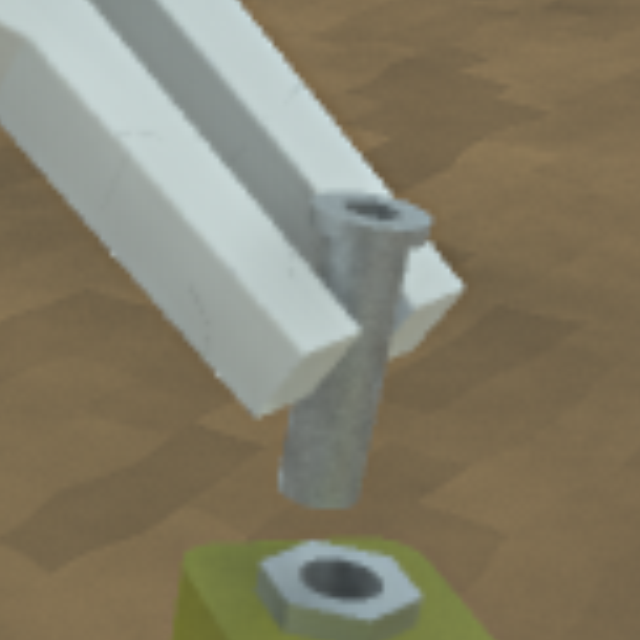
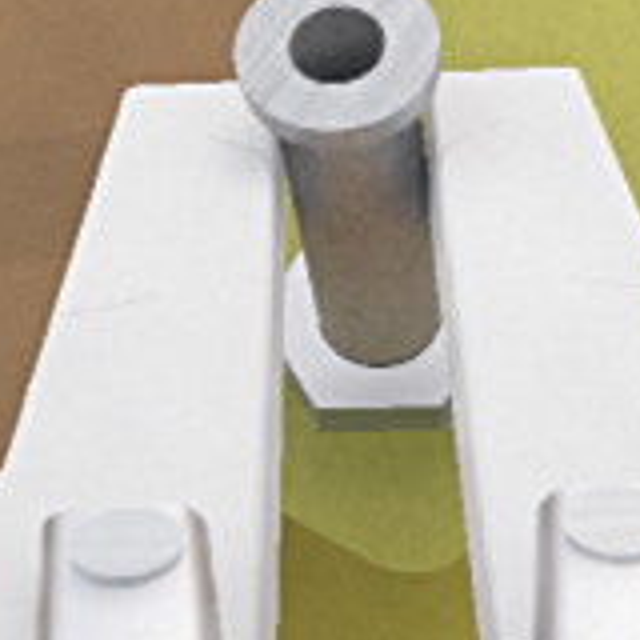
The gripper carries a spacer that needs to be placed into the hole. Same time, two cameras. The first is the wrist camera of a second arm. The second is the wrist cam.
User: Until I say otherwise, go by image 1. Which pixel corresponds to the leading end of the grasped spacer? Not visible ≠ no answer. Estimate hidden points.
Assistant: (317, 491)
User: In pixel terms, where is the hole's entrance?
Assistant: (340, 579)
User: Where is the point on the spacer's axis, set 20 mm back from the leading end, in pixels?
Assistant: (352, 311)
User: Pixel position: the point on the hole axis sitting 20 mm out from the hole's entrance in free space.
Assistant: (372, 408)
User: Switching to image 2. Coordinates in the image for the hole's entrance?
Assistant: (379, 311)
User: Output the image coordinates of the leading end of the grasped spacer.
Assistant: (380, 306)
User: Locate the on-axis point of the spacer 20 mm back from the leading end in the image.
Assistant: (353, 145)
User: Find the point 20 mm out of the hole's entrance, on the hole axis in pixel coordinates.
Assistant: (367, 158)
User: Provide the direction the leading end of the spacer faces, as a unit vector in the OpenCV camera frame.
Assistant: [0.10, 0.64, 0.76]
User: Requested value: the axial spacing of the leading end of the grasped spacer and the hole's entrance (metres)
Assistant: 0.0087
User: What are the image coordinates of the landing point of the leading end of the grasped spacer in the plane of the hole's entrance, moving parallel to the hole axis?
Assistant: (385, 367)
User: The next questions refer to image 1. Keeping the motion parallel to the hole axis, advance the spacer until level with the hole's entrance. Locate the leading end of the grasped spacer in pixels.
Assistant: (305, 563)
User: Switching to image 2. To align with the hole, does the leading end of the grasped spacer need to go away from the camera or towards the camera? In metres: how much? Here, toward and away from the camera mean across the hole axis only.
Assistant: 0.0047 m away
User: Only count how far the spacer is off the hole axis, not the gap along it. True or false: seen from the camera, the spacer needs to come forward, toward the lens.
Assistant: False
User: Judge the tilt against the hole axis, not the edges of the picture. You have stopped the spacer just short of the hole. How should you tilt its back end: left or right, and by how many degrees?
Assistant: Right, 2.4°
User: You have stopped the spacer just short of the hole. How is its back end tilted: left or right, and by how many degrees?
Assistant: Left, 2.4°
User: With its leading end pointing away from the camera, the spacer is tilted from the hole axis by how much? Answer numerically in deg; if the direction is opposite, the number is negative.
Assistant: 0.3
